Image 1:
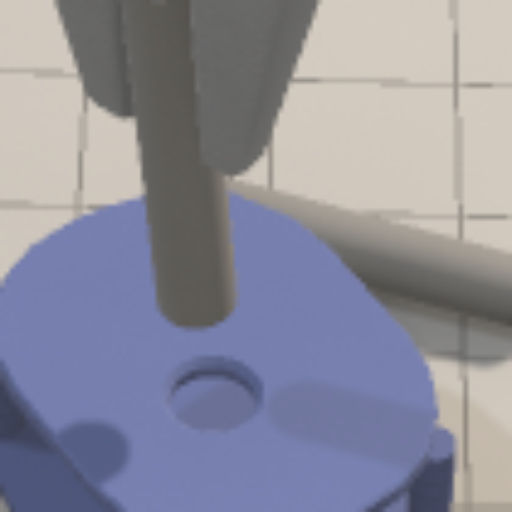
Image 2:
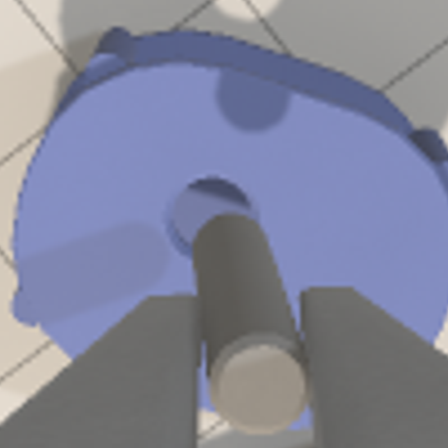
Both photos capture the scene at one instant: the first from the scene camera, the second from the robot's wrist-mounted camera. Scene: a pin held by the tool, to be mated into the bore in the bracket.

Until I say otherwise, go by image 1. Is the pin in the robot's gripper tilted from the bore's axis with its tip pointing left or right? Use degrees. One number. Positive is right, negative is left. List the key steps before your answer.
Tip at (197, 304)
30 mm back along its center line: (176, 105)
If it were straight, that would be at (199, 102)
The difference has a component of 22.8 px left
At about 9.93 px/mm, that's 22.8 / 9.93 = 2.3 mm
Its tail end leans asin(2.3 / 30) = 4° that way, so its tip points right
Answer: +4
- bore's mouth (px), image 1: (212, 394)
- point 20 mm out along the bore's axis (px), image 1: (213, 268)
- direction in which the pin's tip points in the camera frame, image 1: [0.00, 0.65, 0.76]
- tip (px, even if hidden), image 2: (230, 249)
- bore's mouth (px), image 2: (211, 218)
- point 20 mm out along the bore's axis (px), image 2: (210, 268)
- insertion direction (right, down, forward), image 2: [-0.05, -0.19, 0.98]
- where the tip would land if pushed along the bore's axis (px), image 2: (230, 218)
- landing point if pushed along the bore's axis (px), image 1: (197, 384)
